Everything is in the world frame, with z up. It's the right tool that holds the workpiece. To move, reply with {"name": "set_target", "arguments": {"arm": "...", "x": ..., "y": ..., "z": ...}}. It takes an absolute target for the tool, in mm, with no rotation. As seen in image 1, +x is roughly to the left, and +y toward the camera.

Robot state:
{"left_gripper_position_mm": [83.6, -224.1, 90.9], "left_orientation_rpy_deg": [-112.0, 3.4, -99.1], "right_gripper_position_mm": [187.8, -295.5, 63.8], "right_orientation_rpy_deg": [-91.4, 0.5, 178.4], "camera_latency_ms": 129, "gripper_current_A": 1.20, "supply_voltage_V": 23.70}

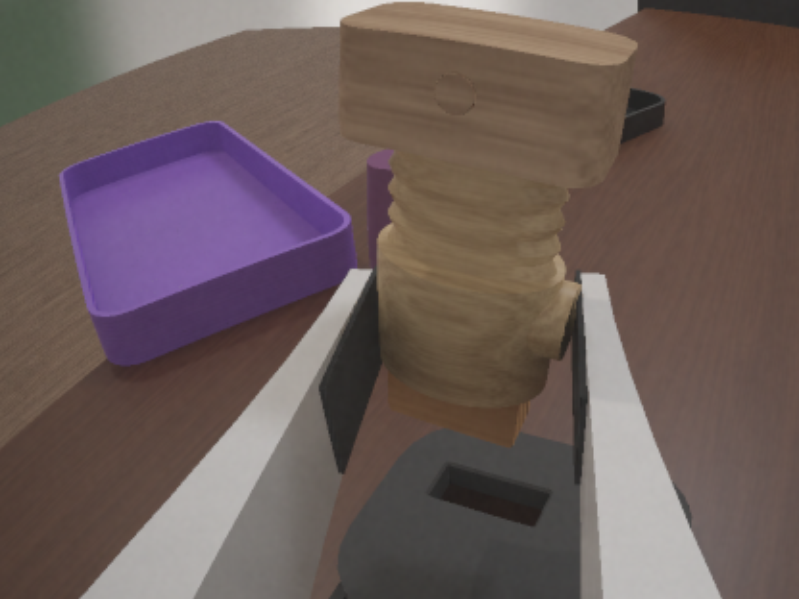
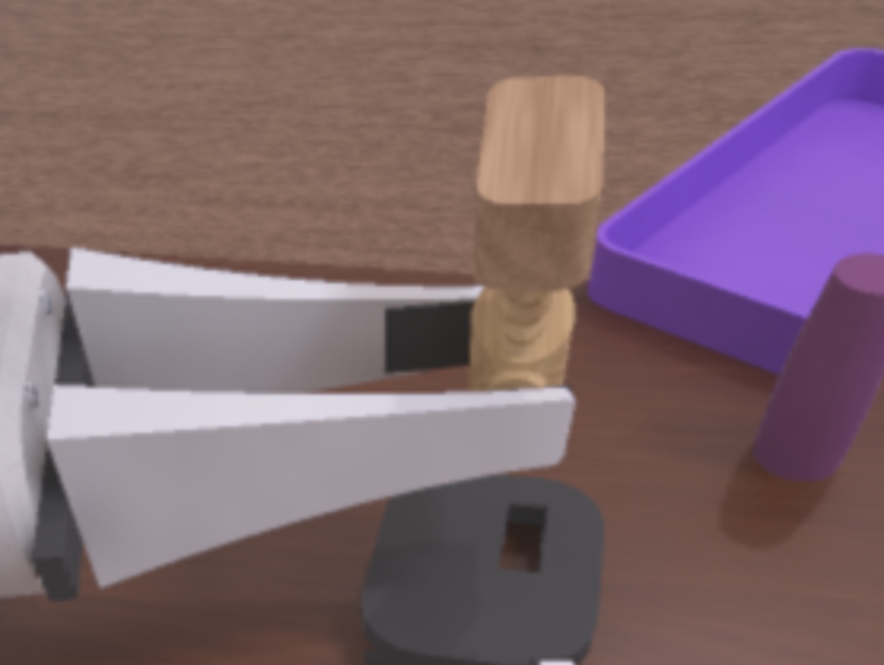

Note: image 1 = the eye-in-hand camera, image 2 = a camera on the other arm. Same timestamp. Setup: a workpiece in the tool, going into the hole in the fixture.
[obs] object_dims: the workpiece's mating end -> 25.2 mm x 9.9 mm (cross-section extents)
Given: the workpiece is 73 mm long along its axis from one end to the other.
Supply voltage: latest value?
23.70 V
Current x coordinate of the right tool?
187.8 mm
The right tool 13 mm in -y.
{"name": "set_target", "arguments": {"arm": "right", "x": 187.8, "y": -308.5, "z": 63.8}}
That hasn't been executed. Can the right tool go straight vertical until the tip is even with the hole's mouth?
{"name": "set_target", "arguments": {"arm": "right", "x": 187.8, "y": -295.5, "z": 33.9}}
